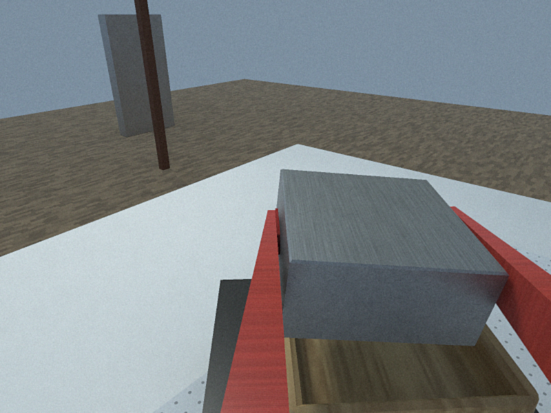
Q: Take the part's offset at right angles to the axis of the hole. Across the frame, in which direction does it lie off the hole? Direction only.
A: left
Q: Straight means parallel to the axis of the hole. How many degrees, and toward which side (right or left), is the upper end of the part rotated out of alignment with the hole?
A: 6.4° to the right
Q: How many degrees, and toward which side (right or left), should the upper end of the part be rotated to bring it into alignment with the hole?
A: 6.4° to the left
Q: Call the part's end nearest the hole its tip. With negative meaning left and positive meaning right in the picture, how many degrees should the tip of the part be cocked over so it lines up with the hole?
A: 6.4°
